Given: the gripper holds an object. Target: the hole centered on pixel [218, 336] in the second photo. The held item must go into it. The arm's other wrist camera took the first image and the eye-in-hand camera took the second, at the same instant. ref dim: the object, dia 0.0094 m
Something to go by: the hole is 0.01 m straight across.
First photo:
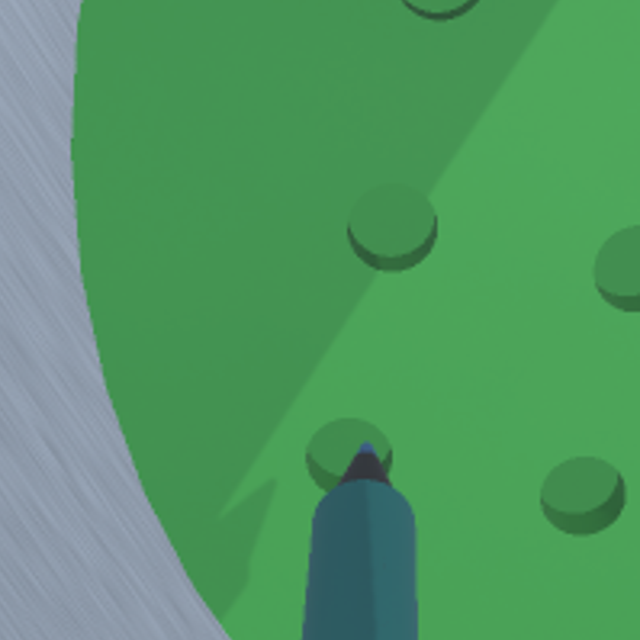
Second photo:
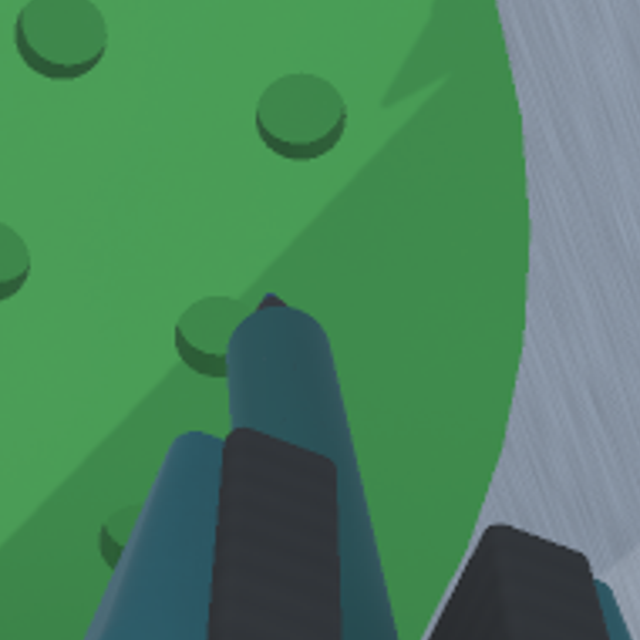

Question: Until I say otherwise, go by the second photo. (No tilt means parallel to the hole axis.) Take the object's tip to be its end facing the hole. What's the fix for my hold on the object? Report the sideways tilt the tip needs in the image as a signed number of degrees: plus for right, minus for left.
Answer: 2°
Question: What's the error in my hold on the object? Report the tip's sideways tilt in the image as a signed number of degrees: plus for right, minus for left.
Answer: -2°
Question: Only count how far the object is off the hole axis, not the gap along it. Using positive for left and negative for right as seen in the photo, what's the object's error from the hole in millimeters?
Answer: -5.4 mm
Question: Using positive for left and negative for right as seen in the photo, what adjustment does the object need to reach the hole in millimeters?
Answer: +5.4 mm
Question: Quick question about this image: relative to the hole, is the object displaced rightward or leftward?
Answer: It's displaced rightward.
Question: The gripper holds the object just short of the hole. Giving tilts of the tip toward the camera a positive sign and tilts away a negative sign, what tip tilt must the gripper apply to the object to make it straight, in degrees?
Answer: +4°
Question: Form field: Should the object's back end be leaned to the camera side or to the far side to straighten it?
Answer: The back end should be leaned 4° to the far side.
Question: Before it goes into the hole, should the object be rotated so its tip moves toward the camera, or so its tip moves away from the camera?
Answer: It should be rotated so its tip moves toward the camera.
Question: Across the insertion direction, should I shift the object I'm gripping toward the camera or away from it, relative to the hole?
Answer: I should shift it away from the camera.
